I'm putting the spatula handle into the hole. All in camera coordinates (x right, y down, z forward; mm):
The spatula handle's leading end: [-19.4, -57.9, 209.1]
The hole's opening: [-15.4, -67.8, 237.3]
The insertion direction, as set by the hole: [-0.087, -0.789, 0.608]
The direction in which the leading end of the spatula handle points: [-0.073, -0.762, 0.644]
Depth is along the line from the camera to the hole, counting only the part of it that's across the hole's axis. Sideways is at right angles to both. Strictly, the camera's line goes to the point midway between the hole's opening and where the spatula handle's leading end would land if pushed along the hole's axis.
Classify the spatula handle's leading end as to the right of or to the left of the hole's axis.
Left
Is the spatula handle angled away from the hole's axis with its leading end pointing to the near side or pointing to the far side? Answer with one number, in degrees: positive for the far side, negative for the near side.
3
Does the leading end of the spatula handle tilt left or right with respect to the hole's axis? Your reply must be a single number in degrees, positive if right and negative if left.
1
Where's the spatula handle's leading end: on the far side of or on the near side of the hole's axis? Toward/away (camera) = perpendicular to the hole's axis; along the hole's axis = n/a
Near side
